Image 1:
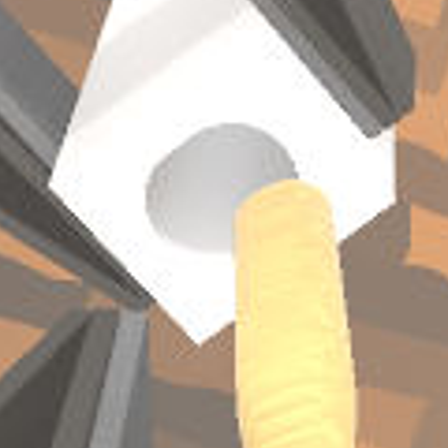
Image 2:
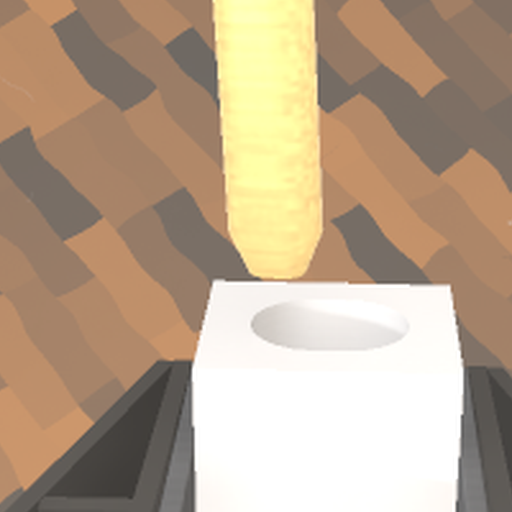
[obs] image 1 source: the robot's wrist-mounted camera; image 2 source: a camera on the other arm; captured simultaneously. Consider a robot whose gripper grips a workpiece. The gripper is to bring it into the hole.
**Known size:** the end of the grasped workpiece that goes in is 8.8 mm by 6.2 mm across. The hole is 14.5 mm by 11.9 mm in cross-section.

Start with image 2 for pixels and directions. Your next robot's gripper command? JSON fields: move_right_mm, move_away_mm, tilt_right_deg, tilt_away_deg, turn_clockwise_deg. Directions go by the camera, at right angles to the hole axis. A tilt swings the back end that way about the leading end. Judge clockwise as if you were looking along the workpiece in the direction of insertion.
{"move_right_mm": 4.8, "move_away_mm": -2.9, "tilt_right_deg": 3, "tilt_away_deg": -3, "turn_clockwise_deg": -19}
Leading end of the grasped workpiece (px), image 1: [281, 201]
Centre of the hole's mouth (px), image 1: [221, 193]
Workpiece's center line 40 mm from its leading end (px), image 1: [298, 428]
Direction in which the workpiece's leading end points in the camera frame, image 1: [-0.06, -0.44, 0.90]
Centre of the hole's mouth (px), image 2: [330, 324]
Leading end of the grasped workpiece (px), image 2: [277, 271]
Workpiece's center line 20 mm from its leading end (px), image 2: [266, 52]
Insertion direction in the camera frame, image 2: [-0.02, 0.90, 0.43]
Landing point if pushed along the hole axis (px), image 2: [277, 311]
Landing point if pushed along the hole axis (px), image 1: [283, 183]

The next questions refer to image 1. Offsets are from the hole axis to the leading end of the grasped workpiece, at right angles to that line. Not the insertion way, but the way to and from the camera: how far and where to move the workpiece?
2 mm farther from the camera

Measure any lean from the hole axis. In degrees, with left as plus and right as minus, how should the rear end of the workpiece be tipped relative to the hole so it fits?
+4°

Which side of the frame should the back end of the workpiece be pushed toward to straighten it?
Left
